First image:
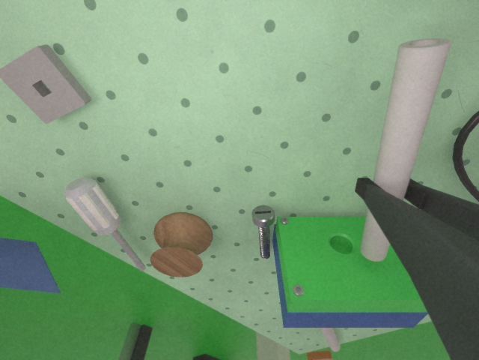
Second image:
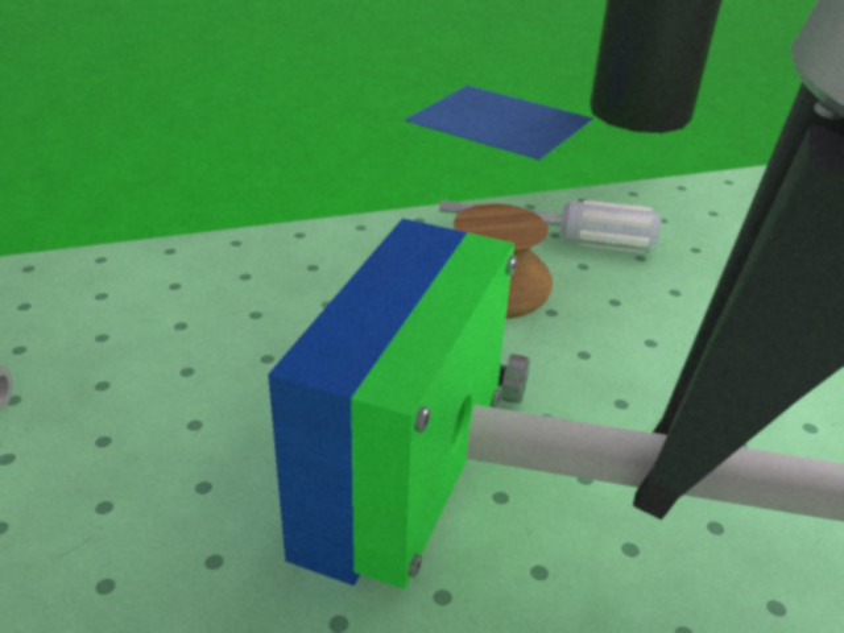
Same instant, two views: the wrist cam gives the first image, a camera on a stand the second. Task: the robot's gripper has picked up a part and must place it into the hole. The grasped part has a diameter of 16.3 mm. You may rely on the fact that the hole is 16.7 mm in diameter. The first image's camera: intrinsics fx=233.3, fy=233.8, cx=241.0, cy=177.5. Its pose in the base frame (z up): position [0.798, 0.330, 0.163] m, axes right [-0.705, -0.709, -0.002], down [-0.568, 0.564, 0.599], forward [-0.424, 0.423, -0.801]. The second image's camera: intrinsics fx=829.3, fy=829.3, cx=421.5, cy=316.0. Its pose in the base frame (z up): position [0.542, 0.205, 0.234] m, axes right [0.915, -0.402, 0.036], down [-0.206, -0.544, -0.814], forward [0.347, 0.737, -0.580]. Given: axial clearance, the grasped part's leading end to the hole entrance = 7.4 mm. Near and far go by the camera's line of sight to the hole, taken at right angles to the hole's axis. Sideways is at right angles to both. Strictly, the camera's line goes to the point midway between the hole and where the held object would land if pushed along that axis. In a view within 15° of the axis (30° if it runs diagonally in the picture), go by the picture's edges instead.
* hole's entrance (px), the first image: (341, 243)
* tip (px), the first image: (373, 251)
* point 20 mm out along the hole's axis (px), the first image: (349, 225)
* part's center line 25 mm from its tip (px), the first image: (378, 227)
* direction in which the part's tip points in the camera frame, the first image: [0.18, 0.79, 0.58]
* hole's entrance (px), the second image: (461, 423)
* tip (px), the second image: (470, 431)
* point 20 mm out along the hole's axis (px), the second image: (521, 440)
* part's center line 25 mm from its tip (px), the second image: (554, 445)
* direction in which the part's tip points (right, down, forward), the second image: [-0.98, -0.14, 0.13]
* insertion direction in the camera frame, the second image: [-0.93, -0.24, 0.27]
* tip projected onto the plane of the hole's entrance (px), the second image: (447, 425)
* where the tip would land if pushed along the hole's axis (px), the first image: (369, 257)
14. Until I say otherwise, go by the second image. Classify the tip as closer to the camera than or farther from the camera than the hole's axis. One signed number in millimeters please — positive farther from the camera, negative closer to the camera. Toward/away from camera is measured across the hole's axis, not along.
-20.0
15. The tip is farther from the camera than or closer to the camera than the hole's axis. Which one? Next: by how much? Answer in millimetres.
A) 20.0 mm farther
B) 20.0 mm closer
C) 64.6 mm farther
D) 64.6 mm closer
B
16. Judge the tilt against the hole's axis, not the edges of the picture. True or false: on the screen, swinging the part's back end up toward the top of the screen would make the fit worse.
True
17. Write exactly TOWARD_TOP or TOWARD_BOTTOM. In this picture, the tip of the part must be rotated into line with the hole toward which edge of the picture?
TOWARD_TOP
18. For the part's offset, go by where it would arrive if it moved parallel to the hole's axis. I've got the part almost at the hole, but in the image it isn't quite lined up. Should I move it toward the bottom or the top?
top
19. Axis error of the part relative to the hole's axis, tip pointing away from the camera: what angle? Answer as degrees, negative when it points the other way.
-8
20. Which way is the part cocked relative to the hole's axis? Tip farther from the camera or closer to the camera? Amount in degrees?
8° closer
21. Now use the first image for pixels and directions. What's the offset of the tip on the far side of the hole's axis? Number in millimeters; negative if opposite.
-0.3
